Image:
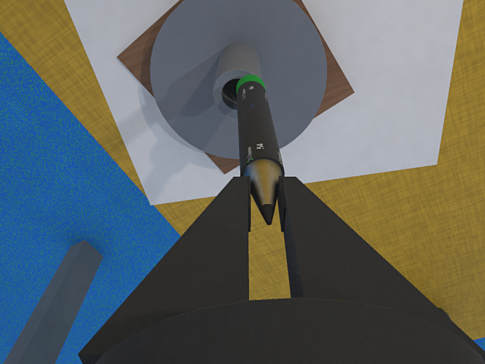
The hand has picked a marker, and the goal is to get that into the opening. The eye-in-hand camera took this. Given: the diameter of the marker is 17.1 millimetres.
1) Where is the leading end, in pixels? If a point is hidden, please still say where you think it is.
[250, 88]
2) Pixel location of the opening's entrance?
[237, 94]
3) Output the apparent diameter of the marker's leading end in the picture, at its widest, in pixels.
25
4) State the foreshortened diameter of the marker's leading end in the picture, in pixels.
24
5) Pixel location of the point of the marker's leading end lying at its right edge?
[262, 88]
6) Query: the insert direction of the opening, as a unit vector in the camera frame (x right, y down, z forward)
[0.01, -0.57, 0.82]
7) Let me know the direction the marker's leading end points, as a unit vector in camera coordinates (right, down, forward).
[-0.03, -0.57, 0.82]
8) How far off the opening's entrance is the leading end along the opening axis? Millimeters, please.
9.7 mm
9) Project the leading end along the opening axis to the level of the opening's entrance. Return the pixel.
[250, 82]
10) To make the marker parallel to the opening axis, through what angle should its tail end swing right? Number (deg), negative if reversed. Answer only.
-2.1
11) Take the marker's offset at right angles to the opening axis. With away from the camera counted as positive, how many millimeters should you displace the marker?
7.8 mm
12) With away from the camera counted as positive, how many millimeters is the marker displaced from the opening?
-7.8 mm
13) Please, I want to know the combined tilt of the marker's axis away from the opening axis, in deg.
2.1
